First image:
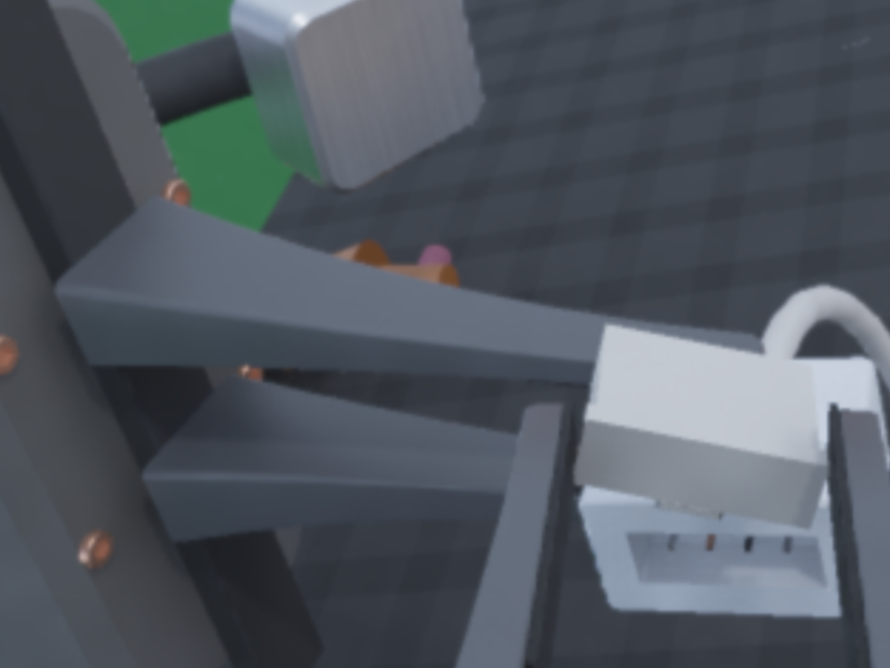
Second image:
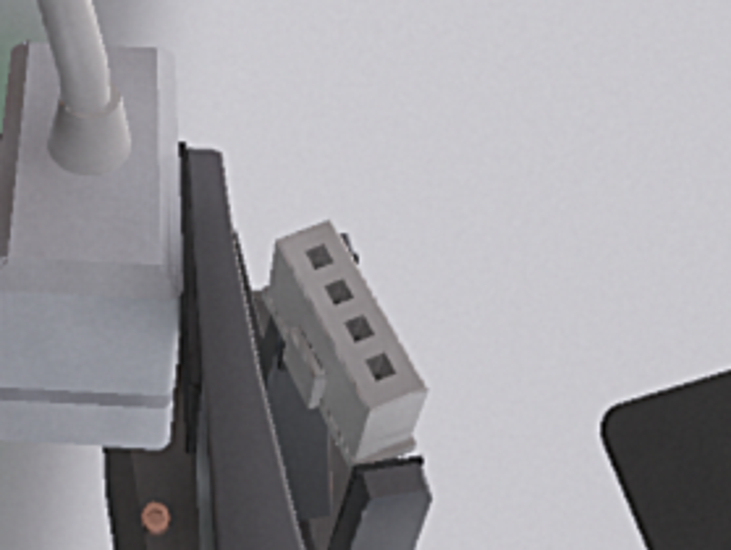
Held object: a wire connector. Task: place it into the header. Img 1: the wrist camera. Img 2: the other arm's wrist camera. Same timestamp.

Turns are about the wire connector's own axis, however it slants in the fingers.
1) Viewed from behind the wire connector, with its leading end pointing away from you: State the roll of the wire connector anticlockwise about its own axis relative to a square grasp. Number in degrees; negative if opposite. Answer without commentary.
-13

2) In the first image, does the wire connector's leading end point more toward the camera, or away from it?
away
